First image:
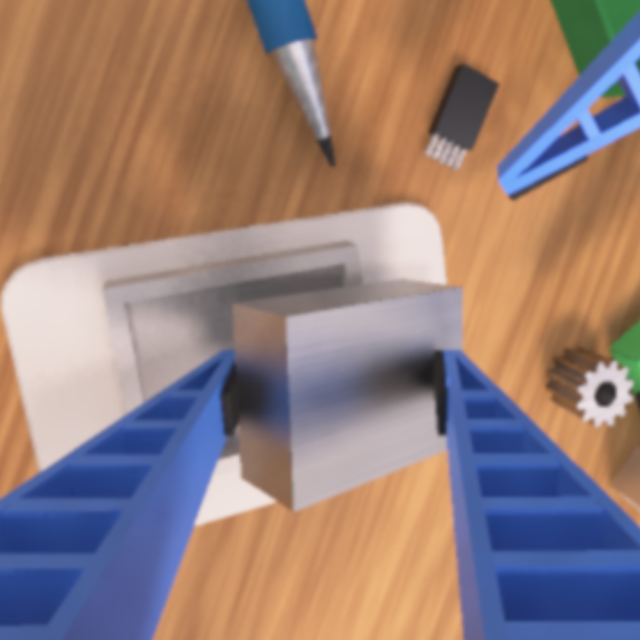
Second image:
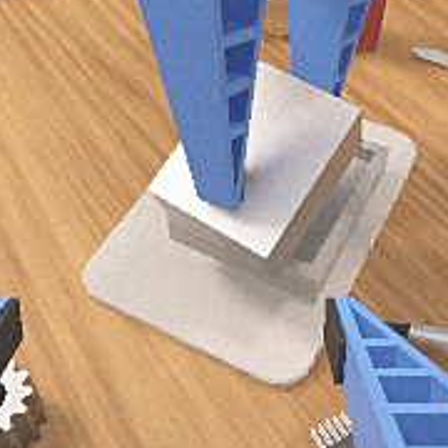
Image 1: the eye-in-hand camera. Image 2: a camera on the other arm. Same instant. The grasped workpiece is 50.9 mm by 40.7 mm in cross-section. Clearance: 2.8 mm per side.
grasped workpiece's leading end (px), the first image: (329, 369)
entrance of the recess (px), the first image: (254, 366)
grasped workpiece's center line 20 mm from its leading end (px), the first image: (379, 386)
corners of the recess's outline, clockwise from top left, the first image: (124, 303), (345, 263), (366, 420), (158, 476)
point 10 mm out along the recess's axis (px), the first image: (260, 377)
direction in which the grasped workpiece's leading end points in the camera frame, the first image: [-0.68, -0.07, 0.73]
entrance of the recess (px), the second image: (284, 180)
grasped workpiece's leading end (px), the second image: (265, 179)
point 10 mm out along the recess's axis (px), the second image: (285, 160)
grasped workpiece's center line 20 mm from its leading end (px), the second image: (255, 152)
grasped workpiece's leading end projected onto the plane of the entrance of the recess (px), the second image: (263, 212)
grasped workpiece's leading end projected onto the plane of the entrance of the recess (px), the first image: (314, 352)
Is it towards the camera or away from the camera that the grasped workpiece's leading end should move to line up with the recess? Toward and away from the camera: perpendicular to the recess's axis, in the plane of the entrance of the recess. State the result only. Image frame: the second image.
away
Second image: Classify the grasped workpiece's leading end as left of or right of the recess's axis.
left
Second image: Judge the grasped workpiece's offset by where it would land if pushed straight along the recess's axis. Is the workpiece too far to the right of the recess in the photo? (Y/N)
N
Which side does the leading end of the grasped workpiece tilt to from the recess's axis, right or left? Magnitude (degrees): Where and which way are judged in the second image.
right, 9°
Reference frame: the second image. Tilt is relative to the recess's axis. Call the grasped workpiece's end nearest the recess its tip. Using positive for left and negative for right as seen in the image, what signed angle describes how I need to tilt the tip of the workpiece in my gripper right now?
9°
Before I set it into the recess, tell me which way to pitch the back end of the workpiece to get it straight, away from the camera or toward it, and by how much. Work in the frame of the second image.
Away from the camera by 20°
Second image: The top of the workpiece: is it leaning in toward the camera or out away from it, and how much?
In toward the camera, 20 degrees
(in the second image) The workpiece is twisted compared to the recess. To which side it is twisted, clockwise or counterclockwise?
Clockwise
